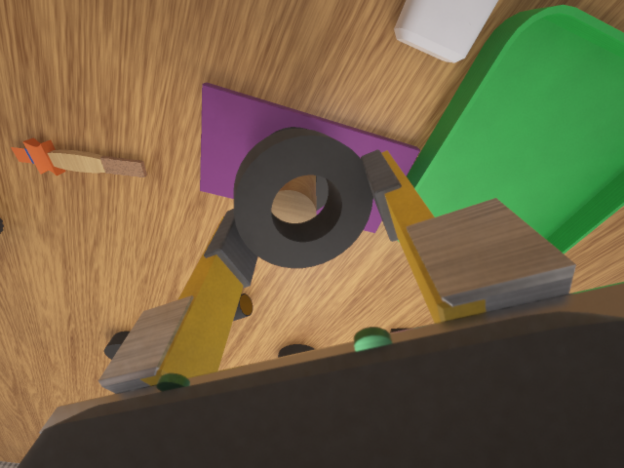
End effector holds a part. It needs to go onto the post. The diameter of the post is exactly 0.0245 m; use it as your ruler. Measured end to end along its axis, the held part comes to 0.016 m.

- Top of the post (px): [289, 214]
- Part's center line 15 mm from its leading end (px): [307, 210]
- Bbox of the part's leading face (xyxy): [233, 128, 355, 247]
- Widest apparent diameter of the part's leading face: 125 px
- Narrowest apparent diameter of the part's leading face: 115 px
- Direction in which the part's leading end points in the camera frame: [-0.26, -0.49, 0.84]
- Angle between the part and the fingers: 17°
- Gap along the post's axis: 7.2 mm
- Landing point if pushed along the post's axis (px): [298, 186]

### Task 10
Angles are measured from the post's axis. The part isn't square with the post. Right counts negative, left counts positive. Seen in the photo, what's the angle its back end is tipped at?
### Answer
-14°

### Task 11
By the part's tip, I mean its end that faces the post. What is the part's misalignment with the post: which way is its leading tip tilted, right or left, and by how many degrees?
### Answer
Left, 14 degrees

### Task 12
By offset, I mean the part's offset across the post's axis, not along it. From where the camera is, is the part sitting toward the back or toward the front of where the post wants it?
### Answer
front

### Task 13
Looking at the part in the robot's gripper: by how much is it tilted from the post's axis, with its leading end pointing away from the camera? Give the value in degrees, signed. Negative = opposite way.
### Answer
9

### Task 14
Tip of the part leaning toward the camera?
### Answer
No
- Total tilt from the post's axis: 17°
